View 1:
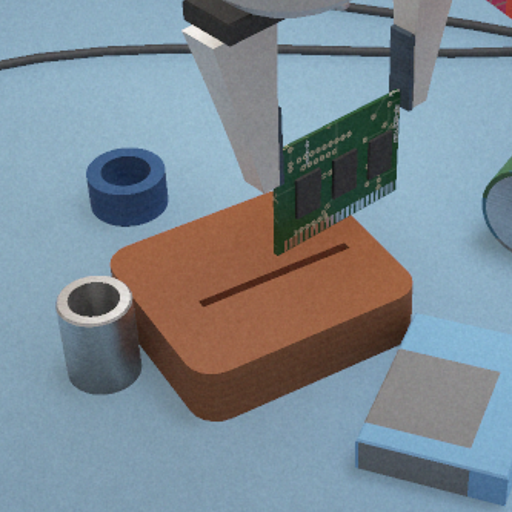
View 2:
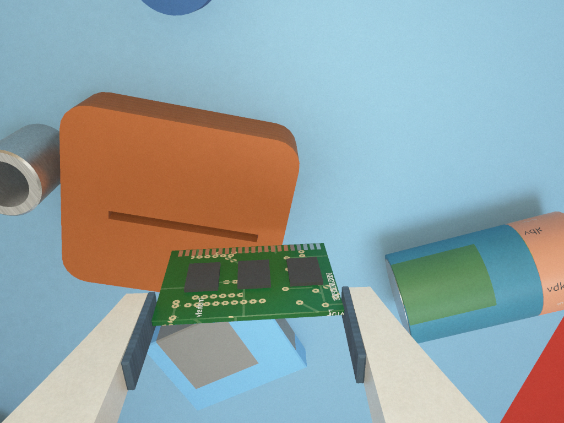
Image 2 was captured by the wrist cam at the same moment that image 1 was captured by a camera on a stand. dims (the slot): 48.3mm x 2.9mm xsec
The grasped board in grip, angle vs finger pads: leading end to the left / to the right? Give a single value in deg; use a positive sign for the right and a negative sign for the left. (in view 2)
-2.7

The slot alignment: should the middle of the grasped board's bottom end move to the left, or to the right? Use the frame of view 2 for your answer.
left

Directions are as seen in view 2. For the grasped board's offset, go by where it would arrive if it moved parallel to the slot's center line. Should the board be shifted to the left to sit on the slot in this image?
Yes

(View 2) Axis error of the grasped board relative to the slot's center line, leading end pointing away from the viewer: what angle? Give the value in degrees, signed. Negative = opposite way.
1.7

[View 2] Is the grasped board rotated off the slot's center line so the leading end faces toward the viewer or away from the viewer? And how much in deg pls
away, 1.7°

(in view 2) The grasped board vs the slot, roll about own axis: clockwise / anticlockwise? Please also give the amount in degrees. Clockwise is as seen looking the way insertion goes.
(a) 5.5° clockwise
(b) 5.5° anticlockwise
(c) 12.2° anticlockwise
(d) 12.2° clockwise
c

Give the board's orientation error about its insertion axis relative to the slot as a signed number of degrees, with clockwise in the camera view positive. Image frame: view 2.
-12.2°
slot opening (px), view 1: (275, 274)
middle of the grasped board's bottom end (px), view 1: (336, 221)
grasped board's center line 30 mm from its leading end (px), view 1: (338, 132)
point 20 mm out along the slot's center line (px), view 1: (273, 219)
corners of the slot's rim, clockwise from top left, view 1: (198, 301), (344, 242), (349, 248), (203, 307)
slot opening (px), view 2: (184, 226)
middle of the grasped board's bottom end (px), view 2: (248, 248)
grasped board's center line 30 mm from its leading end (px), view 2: (249, 308)
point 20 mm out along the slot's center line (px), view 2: (172, 260)
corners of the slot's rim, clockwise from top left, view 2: (108, 210), (258, 234), (256, 242), (108, 218)
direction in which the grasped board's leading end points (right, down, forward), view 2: [-0.07, -0.43, 0.90]
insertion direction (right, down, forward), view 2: [-0.02, -0.45, 0.89]
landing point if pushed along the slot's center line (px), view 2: (249, 234)
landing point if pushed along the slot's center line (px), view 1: (336, 246)

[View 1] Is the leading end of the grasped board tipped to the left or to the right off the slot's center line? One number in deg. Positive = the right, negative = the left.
-1.3

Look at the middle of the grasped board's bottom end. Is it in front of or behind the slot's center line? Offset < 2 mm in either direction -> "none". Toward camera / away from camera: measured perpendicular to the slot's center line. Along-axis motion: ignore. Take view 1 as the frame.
behind

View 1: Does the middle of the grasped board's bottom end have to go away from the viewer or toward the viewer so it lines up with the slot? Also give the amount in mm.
toward, 11.7 mm
